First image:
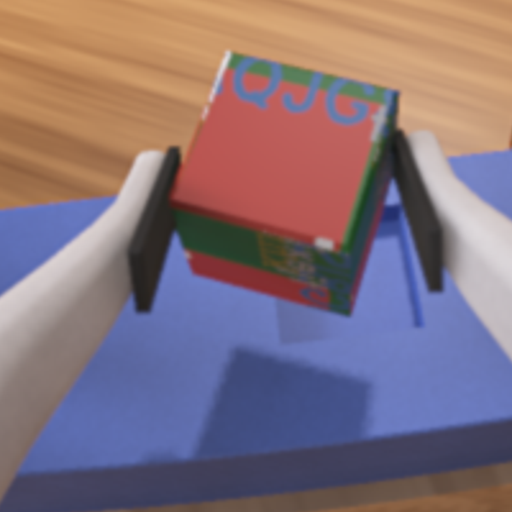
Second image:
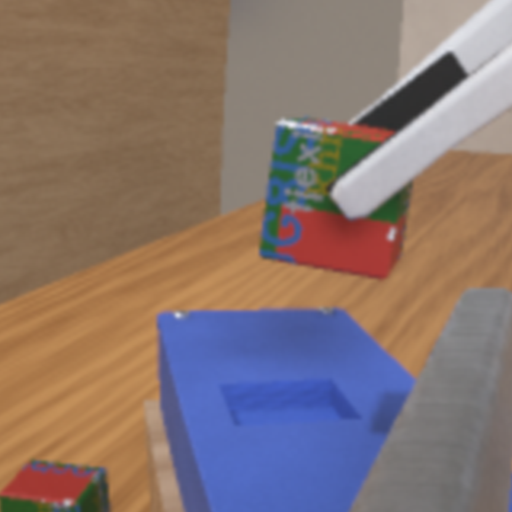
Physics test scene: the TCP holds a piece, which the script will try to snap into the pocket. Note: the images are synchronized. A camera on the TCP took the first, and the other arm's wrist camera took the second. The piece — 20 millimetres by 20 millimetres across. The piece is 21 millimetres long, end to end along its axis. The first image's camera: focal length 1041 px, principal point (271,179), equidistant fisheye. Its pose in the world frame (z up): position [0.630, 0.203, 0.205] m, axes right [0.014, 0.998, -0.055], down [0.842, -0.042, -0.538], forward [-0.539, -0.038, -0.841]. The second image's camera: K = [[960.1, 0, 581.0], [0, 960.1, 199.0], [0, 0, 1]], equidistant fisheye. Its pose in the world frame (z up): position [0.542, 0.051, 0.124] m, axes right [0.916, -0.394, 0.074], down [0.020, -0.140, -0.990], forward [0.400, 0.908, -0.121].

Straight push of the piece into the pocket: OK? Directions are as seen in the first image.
No. Swing the piece's back end 6° away from the camera, pivoting on its bottom. Roll it 24° counterclockwise, as seen from its back end. Move the piece 6.3 mm right and 6.9 mm away from the camera. Then slide it straight in.
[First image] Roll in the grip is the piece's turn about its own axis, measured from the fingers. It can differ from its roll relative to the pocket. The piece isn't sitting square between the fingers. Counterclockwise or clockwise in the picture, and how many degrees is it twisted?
Clockwise, 20°
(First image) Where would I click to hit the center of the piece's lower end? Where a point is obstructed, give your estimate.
(295,225)
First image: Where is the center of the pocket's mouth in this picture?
(343,271)
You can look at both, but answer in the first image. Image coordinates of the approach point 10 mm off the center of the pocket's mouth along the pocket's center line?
(343,239)
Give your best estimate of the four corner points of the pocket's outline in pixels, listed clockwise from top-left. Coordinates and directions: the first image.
(265,219), (401,203), (425,326), (280,345)
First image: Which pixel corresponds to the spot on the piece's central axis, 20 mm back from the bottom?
(285,148)
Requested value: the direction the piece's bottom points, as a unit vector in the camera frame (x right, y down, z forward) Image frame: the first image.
[0.07, 0.45, 0.89]
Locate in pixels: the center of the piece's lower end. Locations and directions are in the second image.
(333,258)
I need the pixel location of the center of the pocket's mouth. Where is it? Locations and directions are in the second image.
(286,400)
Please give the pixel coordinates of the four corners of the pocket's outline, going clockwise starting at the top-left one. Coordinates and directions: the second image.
(217,383), (331,378), (362,418), (235,426)
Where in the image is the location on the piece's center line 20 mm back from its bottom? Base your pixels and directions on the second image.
(351,135)
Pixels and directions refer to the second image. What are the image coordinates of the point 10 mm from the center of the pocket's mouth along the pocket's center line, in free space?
(286,344)
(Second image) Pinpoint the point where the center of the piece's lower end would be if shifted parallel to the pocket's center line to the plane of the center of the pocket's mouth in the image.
(330,412)
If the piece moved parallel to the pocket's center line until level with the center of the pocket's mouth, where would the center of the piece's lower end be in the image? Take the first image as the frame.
(301,314)
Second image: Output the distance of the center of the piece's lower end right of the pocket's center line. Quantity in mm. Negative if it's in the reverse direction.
7.5
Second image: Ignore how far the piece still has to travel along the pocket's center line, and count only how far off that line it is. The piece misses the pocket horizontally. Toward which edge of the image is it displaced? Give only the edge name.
right
